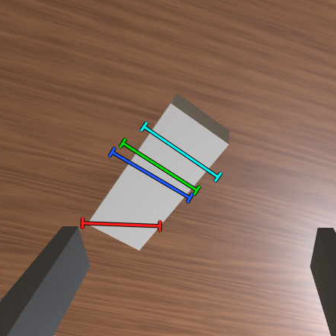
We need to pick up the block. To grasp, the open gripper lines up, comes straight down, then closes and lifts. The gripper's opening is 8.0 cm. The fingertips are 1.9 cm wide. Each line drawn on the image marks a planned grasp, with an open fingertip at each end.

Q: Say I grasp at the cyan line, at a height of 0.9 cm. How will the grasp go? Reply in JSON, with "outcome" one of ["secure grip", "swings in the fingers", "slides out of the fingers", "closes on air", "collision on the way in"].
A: {"outcome": "secure grip"}
